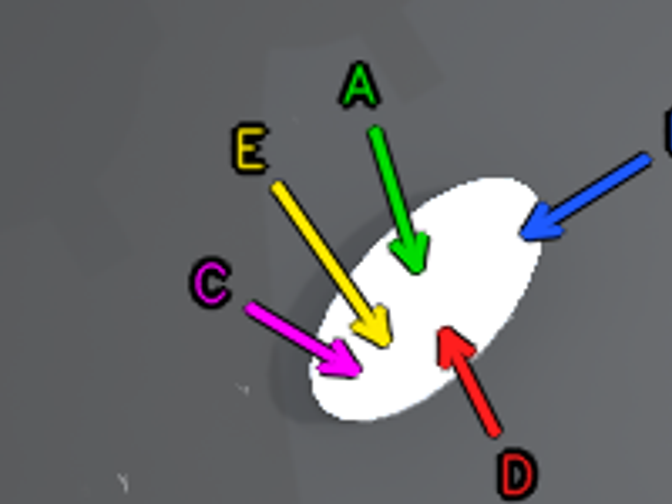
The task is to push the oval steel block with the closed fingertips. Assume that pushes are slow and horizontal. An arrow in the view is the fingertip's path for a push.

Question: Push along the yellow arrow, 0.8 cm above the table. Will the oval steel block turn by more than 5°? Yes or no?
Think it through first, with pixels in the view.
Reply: The push goes from (277, 187) to (383, 340).
In the view, it goes mostly down.
The center of mass is at (428, 301).
The push's line passes left of the center of mass.
Pushing down, left of the center of mass, turns it counterclockwise.
Answer: Yes
